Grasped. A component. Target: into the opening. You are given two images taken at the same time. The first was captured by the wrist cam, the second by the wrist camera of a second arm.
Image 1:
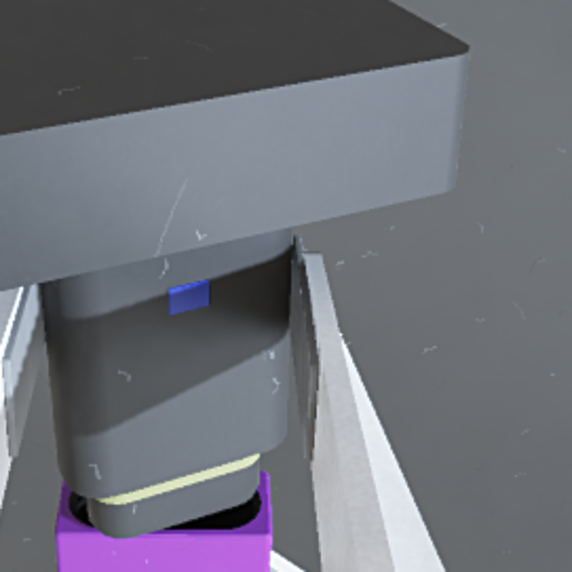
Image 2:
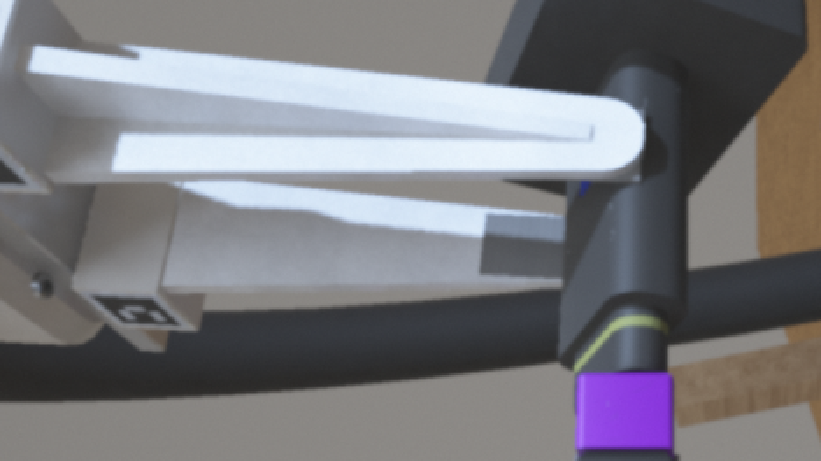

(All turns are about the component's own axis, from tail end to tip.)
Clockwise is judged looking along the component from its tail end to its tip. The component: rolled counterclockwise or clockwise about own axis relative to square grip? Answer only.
counterclockwise

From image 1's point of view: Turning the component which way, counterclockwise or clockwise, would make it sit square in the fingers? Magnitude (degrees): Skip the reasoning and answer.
clockwise, 23.6°
